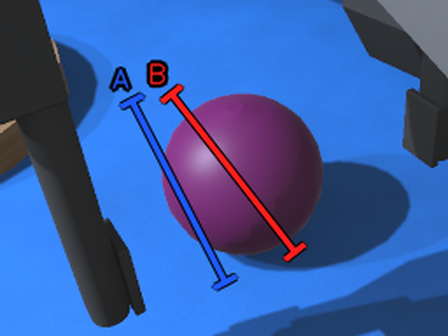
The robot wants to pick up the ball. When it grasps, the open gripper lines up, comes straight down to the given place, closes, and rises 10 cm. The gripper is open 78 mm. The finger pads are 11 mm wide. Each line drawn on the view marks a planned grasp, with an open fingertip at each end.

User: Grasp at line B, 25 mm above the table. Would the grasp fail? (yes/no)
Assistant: no
